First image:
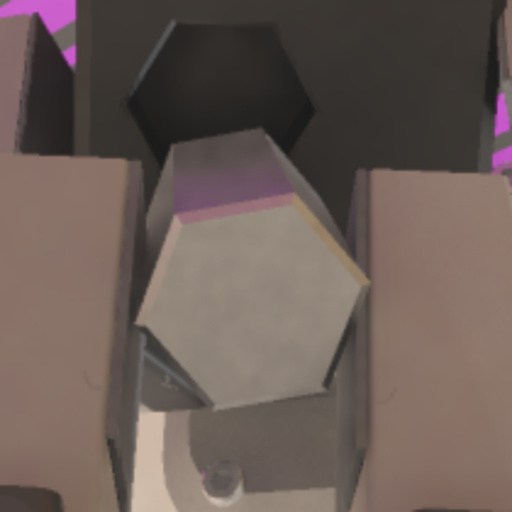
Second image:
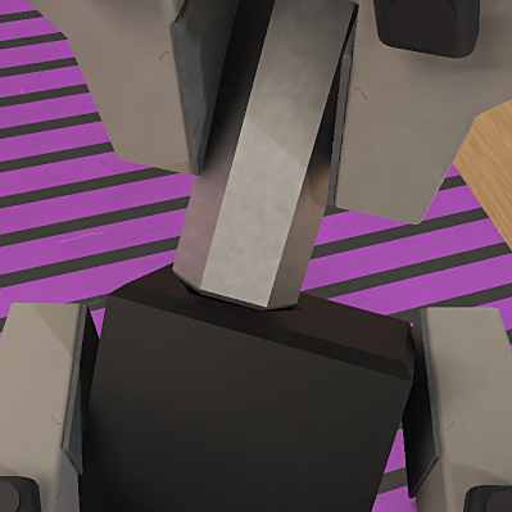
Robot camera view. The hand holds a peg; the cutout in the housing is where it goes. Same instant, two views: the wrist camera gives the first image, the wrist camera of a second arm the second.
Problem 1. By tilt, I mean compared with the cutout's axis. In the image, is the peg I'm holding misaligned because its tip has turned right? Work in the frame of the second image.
No
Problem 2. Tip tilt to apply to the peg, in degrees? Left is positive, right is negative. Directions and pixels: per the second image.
-3°
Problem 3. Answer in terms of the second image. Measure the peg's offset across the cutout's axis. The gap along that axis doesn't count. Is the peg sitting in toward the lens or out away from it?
in
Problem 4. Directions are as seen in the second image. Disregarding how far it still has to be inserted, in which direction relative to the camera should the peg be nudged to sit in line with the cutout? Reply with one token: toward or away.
away
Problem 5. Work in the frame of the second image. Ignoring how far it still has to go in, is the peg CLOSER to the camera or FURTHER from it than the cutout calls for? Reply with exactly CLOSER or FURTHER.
CLOSER
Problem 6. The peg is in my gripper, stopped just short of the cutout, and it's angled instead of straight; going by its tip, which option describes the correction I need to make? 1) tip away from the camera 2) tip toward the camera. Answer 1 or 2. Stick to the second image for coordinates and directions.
1
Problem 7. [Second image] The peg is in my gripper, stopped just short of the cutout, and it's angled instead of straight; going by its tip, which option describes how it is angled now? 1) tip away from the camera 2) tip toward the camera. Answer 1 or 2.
2
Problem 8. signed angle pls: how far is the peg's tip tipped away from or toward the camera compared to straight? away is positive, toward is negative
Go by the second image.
-2°
